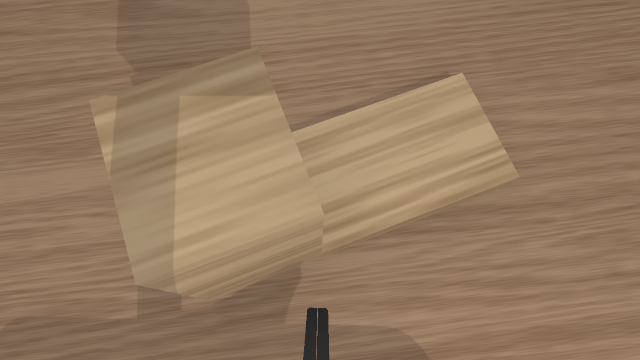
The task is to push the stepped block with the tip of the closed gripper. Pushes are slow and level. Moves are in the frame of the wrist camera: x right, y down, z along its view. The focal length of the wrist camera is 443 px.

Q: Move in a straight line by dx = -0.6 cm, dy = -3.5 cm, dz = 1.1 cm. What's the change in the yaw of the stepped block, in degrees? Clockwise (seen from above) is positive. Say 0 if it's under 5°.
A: -11
